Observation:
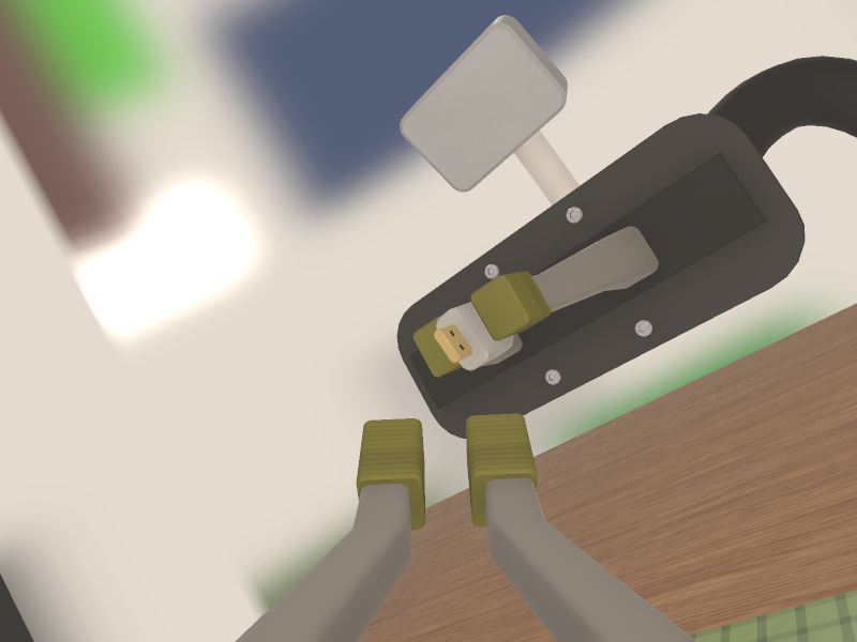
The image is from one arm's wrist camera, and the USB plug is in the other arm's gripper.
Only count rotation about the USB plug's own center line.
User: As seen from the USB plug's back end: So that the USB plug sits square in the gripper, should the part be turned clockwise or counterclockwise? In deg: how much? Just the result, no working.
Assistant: Counterclockwise, 5.3°
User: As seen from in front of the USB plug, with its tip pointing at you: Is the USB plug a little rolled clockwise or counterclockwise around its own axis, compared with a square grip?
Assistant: Counterclockwise
